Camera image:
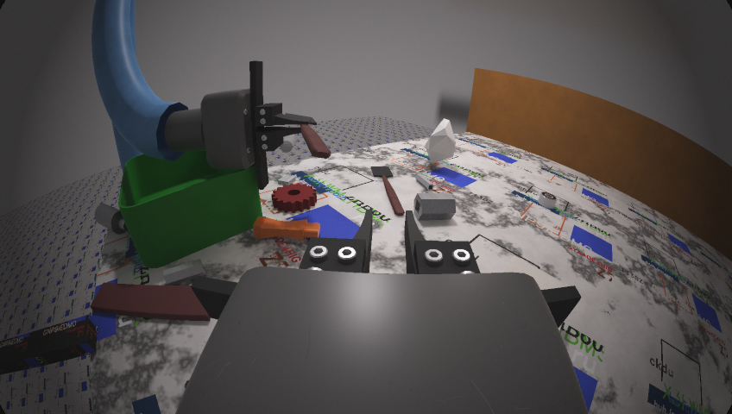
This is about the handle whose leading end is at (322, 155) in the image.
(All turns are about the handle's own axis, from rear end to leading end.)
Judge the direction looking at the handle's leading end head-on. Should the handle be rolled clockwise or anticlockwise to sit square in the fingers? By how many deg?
Anticlockwise, 12°

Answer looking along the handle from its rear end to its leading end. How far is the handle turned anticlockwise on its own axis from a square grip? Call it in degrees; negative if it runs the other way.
12

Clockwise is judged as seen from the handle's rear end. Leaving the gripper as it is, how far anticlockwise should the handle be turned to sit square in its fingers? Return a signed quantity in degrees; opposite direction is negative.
-12

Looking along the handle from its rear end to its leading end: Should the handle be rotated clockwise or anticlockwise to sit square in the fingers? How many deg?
Clockwise, 12°
